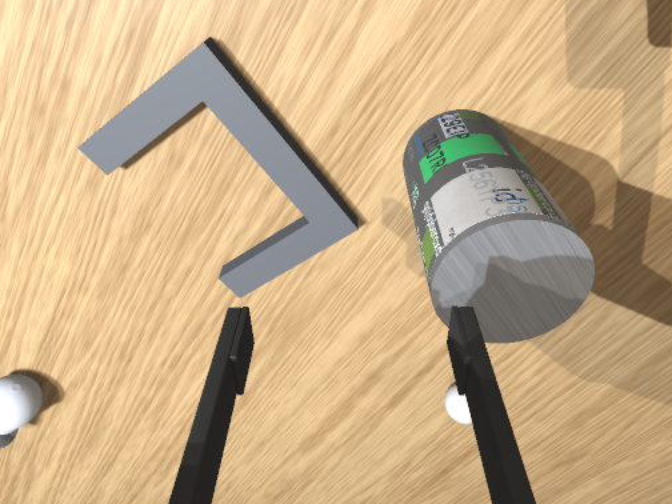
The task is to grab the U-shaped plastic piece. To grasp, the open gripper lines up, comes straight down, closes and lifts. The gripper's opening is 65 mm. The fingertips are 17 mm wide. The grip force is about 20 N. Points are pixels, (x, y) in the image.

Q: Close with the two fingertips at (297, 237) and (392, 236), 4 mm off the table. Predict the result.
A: A finger hits the U-shaped plastic piece on the way in.
